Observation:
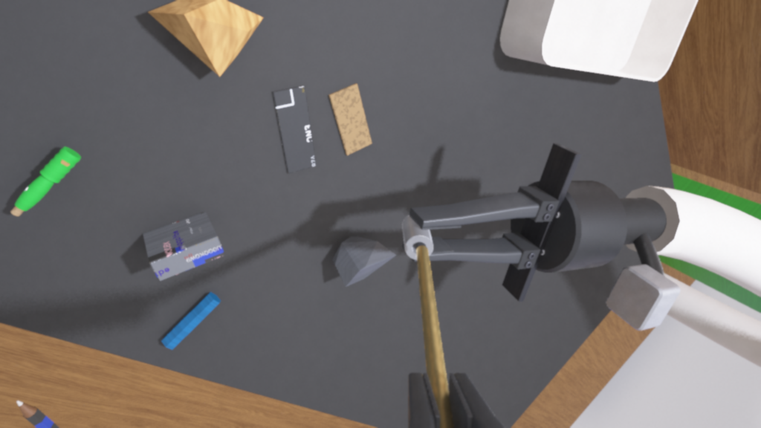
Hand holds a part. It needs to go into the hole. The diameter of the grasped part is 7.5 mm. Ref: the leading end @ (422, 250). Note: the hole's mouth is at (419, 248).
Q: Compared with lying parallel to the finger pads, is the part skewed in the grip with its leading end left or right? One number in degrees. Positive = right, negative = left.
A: +3
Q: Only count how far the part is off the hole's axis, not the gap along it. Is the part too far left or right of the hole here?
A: right
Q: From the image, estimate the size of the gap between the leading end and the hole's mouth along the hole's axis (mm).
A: 11.0 mm
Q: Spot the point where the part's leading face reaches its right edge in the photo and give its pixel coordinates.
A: (428, 249)
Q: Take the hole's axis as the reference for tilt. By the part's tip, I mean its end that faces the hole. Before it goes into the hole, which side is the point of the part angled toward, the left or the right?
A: It's angled toward the right.
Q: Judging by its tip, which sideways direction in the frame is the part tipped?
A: Right
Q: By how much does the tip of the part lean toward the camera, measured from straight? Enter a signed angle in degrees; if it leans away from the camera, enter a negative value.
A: -6°
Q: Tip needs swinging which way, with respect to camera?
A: Toward the camera.
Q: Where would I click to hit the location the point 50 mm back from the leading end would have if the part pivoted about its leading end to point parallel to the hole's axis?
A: (432, 301)
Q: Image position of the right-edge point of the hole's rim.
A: (426, 246)
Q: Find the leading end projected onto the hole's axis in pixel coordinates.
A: (420, 257)
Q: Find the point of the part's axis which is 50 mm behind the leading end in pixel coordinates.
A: (427, 293)
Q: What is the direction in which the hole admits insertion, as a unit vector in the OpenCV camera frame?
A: [-0.02, -0.45, 0.89]
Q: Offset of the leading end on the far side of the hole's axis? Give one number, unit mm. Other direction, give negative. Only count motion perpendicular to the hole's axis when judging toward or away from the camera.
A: -4.3
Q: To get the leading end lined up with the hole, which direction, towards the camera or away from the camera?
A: Away
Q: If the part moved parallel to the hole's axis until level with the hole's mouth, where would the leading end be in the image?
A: (420, 242)
